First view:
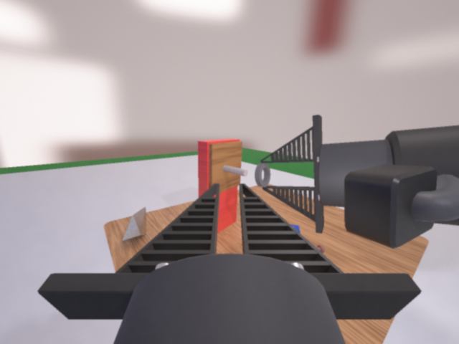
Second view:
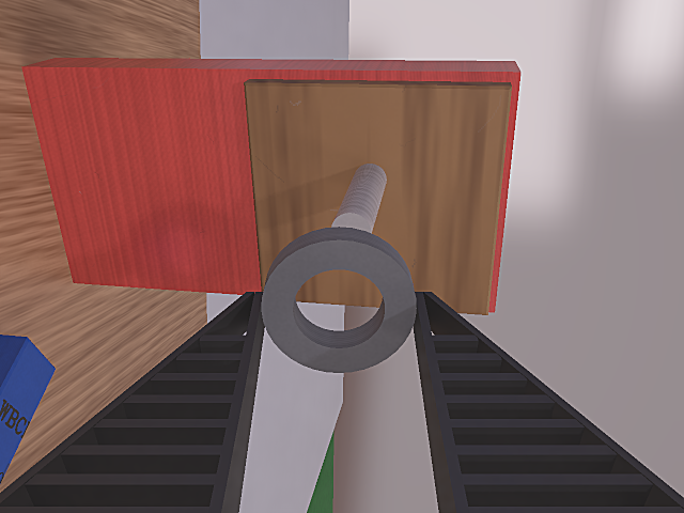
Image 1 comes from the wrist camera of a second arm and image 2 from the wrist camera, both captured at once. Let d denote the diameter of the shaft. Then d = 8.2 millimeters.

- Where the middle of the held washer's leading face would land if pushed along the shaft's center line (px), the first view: [248, 172]
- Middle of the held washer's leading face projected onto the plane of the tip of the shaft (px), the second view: [352, 254]
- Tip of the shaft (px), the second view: [351, 231]
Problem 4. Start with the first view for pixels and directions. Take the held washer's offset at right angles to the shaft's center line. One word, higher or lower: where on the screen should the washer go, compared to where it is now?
lower
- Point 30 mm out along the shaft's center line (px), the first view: [269, 178]
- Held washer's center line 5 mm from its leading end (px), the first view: [264, 174]
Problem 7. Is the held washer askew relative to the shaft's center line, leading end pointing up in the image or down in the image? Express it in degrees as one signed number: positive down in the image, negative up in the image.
+9
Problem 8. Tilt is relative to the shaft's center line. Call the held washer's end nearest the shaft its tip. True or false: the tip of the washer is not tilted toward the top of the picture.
True
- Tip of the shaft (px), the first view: [245, 173]
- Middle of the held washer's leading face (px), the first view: [260, 174]
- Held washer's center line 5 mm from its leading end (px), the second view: [338, 308]
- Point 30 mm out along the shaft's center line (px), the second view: [323, 307]
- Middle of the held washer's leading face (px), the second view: [338, 293]
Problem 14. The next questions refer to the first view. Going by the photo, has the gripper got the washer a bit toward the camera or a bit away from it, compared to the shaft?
A bit away from the camera, 4.9 mm.
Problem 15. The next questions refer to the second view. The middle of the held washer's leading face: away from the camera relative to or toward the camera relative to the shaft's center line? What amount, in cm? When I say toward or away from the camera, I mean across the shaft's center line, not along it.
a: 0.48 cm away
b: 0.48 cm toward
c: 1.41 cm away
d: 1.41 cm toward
a
